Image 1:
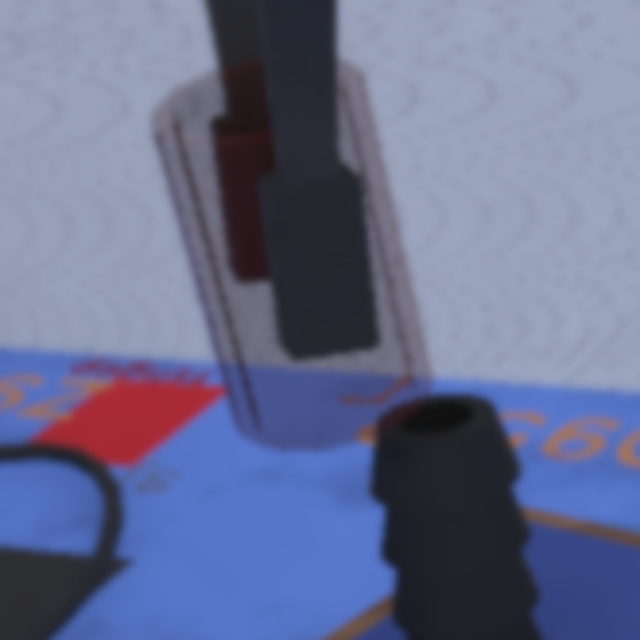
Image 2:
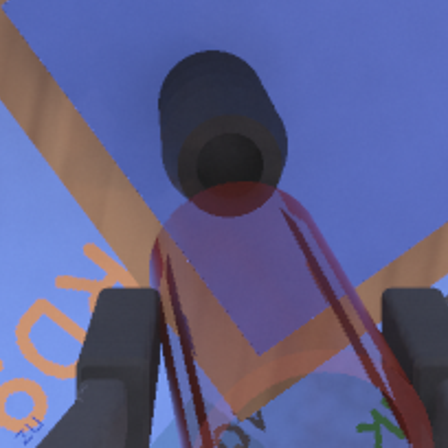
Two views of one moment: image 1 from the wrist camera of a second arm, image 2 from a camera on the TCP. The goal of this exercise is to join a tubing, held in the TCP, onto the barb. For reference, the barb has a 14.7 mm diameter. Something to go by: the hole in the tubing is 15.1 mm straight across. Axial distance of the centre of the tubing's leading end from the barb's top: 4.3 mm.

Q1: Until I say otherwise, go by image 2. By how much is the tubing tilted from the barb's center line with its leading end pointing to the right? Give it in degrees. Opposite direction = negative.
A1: -4
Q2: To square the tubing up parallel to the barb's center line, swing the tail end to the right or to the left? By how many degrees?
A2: 4° left
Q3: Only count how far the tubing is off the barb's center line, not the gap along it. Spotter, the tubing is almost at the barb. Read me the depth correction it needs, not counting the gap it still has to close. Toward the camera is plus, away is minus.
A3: +9.0 mm
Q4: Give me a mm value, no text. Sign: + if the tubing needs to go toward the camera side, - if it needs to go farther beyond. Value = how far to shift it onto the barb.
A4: 9.0
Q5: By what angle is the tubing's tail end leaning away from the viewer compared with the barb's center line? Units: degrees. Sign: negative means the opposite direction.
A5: 5
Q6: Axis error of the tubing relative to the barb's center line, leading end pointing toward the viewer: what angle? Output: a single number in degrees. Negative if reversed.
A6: 5
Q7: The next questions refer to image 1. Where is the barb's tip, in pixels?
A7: (435, 417)
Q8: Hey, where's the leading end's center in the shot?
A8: (333, 399)
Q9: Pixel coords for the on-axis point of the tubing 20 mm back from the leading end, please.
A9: (285, 207)
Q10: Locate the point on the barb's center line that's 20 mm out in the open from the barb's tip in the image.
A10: (404, 220)
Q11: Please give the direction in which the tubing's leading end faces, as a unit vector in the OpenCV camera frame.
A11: [0.13, 0.85, 0.50]
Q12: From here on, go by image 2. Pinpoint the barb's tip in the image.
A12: (229, 166)
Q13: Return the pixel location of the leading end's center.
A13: (237, 264)
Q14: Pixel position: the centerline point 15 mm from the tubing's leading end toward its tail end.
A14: (267, 346)
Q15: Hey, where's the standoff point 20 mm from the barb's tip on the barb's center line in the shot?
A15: (250, 237)
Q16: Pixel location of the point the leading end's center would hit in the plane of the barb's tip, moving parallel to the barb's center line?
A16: (233, 248)
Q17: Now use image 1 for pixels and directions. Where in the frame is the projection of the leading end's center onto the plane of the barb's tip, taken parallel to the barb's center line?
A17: (341, 441)
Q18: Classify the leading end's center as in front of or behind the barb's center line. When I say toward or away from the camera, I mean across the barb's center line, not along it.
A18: in front
